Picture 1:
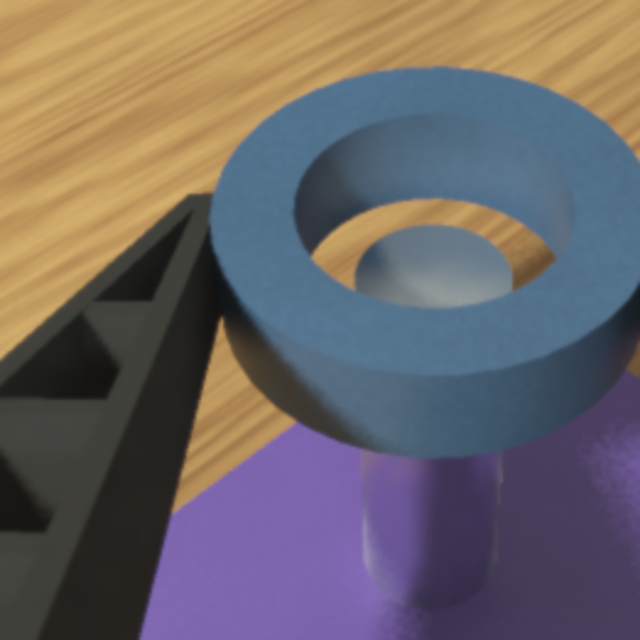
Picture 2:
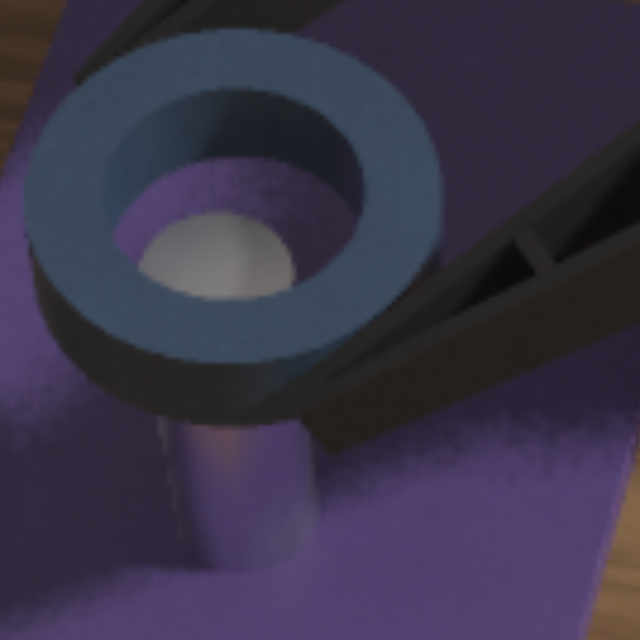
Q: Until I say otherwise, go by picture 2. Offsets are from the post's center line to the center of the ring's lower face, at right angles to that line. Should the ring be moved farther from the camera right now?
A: No

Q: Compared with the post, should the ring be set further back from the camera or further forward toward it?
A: Further forward

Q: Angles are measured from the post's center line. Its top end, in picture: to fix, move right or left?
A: left

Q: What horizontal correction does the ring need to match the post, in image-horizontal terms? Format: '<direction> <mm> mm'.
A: left 2.5 mm

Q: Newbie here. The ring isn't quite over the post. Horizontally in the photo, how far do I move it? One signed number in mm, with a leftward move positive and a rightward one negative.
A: +2.5 mm
